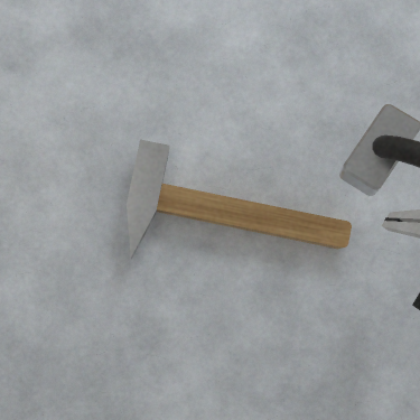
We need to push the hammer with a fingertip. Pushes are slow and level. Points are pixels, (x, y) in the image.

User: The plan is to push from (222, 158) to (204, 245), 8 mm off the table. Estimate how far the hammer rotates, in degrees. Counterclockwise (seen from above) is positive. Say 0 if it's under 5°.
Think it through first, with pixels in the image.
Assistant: In the image, it goes mostly down.
The center of mass is at (156, 193).
The push's line passes right of the center of mass.
Pushing down, right of the center of mass, turns it clockwise.
Answer: -41
